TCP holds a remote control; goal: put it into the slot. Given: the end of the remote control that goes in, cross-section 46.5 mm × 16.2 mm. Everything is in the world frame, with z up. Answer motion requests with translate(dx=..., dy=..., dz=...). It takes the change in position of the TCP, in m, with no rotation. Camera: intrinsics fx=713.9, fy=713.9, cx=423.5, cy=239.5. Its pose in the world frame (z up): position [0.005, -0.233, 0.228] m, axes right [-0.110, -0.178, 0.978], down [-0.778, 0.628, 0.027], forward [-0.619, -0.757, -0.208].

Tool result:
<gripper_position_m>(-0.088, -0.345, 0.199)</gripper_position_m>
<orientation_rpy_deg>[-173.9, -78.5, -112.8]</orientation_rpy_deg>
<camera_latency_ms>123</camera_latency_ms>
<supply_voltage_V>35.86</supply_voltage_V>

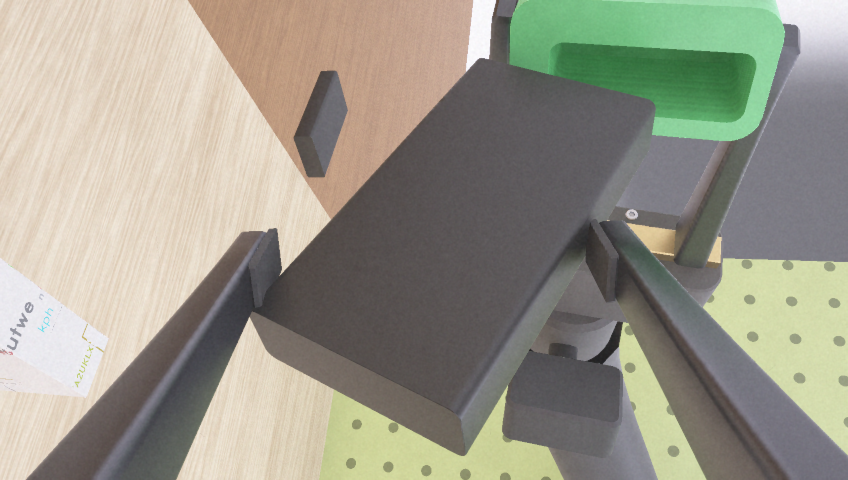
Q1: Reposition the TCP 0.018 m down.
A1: translate(dx=0.000, dy=0.000, dz=-0.018)
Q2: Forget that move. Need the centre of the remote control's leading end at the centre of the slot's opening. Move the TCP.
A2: translate(dx=0.000, dy=-0.010, dz=0.021)
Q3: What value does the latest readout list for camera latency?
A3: 123 ms
